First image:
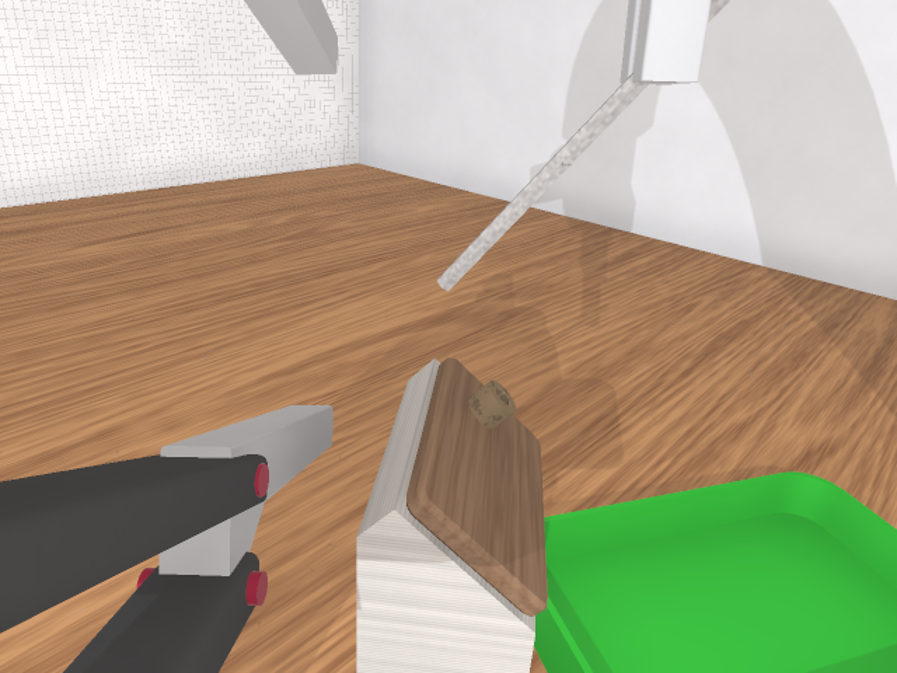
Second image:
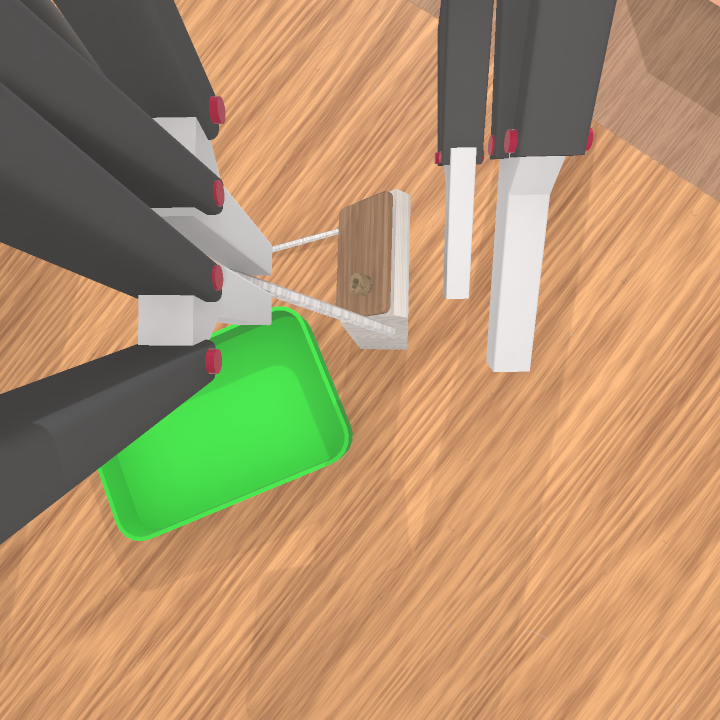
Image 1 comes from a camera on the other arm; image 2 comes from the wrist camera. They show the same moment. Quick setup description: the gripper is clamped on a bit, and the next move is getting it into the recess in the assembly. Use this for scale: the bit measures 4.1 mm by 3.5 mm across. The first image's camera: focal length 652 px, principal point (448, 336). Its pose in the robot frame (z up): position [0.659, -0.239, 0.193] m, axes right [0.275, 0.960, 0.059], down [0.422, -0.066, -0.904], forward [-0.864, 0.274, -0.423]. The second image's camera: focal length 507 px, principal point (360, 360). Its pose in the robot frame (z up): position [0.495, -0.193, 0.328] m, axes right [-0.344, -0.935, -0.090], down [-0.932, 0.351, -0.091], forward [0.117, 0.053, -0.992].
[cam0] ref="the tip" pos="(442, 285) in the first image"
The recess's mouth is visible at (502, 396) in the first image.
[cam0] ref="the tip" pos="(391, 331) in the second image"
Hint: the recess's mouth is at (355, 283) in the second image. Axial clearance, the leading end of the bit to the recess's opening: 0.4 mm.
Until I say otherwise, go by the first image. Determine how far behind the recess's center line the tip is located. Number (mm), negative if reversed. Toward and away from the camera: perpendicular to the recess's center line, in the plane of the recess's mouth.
15

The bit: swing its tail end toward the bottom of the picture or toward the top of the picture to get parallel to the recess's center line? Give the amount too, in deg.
down, 4 degrees

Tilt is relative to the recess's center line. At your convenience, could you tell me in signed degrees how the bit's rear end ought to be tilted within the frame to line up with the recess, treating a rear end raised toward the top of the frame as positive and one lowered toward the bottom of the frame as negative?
-4°

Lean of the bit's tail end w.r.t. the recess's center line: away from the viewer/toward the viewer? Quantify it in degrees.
toward, 7 degrees

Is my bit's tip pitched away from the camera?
Yes.
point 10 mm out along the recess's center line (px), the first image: (539, 368)
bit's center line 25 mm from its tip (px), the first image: (516, 208)
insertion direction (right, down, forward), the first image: [-0.72, 0.60, 0.36]
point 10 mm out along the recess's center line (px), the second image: (336, 278)
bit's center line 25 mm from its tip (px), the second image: (345, 315)
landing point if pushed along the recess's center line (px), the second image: (392, 331)
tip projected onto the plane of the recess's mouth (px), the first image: (441, 286)

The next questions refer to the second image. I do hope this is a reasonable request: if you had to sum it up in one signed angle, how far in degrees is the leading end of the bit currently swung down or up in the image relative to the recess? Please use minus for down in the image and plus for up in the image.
-7°

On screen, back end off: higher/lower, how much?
Higher, 7°
